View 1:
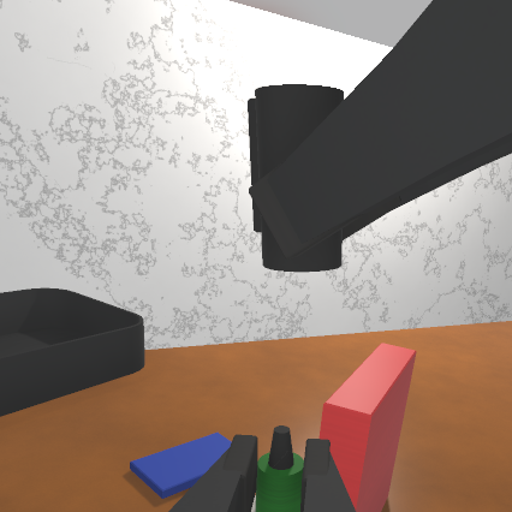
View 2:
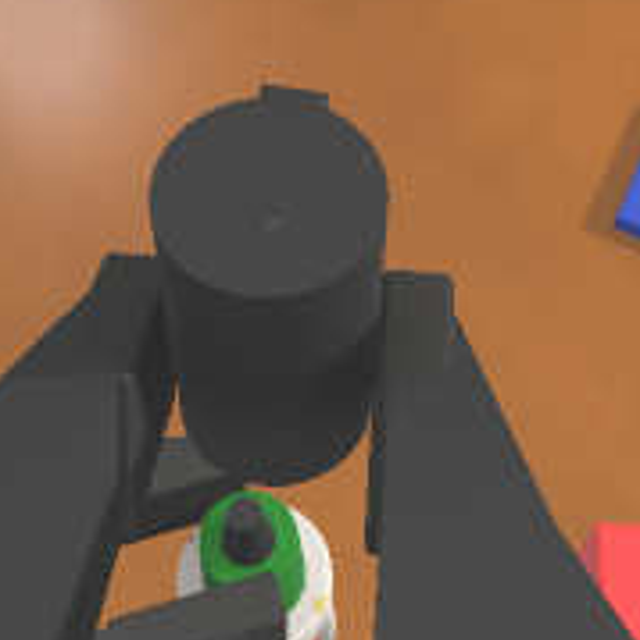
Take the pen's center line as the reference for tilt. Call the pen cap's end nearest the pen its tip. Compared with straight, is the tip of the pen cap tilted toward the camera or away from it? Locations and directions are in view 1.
The tip is tilted 2° toward the camera.
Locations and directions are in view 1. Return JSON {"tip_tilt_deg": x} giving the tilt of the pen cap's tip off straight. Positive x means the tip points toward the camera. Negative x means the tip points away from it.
{"tip_tilt_deg": 2}
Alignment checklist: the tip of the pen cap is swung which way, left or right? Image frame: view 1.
right
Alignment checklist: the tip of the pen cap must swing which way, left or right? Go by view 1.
left
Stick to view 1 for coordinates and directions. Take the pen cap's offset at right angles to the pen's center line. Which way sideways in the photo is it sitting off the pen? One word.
right
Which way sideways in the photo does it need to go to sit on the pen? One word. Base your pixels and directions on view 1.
left
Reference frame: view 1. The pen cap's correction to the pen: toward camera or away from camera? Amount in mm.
Toward camera, 5 mm.
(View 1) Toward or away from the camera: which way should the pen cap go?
Toward the camera
